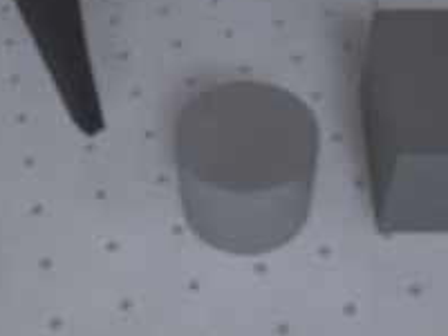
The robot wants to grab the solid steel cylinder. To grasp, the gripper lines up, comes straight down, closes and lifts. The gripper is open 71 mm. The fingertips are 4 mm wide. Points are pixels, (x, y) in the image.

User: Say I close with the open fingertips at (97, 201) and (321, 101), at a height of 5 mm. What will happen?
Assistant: It slips out as the fingers close.
